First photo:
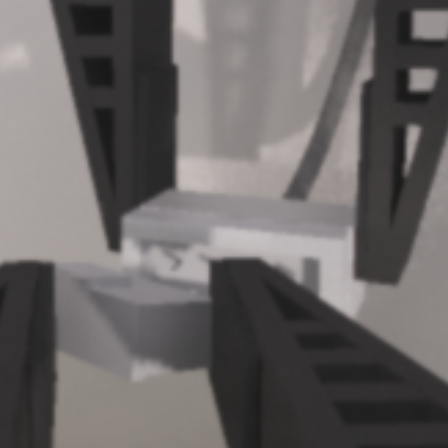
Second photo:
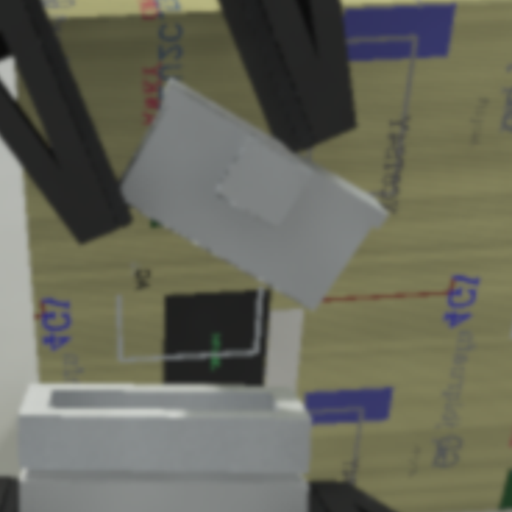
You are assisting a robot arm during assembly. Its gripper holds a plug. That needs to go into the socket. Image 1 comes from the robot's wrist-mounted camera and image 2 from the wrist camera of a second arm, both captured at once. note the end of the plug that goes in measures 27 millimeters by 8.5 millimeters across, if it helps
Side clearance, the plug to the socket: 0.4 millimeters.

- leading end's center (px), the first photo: (146, 311)
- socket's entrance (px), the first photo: (226, 278)
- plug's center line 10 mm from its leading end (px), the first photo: (88, 314)
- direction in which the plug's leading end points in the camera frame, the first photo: [0.79, 0.07, 0.61]
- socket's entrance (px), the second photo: (162, 399)
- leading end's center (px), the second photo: (213, 246)
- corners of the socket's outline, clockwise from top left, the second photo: (52, 389), (270, 392), (281, 411), (46, 408)
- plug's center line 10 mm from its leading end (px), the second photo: (258, 174)
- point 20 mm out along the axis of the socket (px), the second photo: (165, 237)
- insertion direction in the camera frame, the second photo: [-0.01, 0.98, 0.18]
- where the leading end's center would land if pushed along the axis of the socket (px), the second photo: (209, 400)
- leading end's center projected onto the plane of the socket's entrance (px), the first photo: (189, 273)

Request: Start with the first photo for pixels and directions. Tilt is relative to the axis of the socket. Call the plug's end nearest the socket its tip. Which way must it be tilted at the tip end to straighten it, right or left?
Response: left

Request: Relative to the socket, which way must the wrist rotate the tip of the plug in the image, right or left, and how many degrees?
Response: Left, 29 degrees

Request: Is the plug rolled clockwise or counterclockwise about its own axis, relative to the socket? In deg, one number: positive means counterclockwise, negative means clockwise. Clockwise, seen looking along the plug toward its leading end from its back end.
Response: 1

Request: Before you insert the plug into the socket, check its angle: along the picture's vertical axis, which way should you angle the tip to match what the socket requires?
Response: Up

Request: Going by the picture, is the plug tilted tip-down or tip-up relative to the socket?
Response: tip-down

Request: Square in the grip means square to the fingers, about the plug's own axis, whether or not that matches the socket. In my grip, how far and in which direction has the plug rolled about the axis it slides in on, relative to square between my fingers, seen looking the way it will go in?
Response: 10° clockwise

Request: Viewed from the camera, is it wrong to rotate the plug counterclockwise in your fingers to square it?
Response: No

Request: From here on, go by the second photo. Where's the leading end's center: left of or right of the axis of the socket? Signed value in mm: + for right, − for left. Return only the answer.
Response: 6

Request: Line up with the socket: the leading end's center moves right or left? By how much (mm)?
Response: left, 6 mm
